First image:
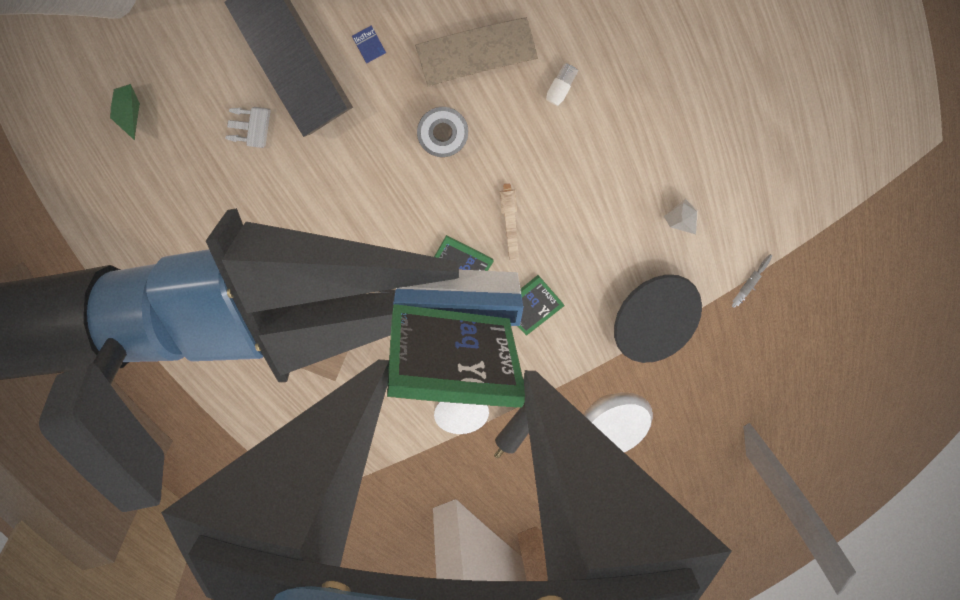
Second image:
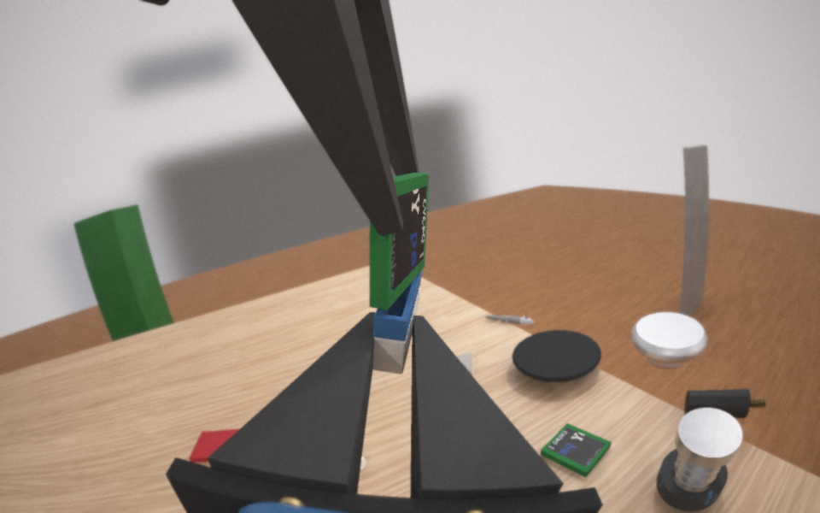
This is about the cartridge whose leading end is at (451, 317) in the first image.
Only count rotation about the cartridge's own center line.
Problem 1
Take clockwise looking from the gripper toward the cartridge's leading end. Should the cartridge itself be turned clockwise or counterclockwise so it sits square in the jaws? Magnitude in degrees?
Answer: 9 degrees counterclockwise
